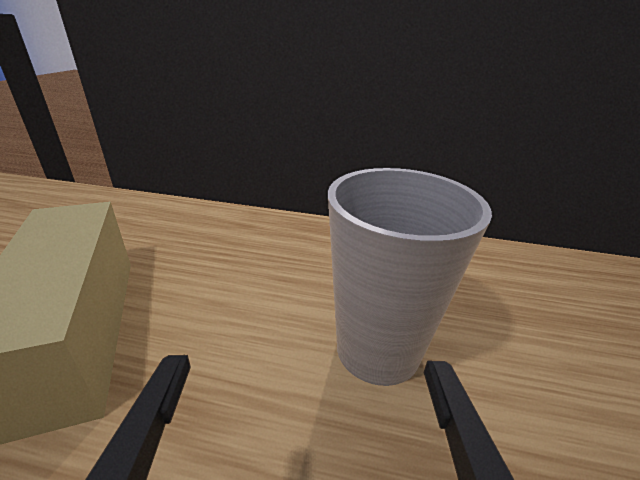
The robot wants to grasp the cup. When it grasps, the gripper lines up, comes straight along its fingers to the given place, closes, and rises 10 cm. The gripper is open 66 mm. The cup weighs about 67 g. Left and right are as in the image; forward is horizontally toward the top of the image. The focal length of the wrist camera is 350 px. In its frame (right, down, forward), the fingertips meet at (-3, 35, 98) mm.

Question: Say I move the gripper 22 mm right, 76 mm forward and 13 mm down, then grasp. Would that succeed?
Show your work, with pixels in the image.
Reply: Open fingertips: (289, 249) and (424, 253)
Their height above the table: 77 mm
Way in: a finger hits the cup at (441, 281).
Answer: No.

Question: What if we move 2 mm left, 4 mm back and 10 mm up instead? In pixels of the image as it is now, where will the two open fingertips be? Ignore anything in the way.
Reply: (173, 347) and (430, 353)

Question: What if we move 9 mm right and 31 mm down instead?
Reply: (232, 423) and (433, 426)

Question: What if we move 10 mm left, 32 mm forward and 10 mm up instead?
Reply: (182, 261) and (377, 267)

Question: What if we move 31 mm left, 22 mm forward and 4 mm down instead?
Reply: (120, 312) and (316, 317)

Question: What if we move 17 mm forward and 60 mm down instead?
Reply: (226, 421) and (385, 424)

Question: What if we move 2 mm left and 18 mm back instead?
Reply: (158, 422) and (435, 427)

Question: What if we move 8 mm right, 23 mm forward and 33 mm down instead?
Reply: (243, 367) and (413, 371)
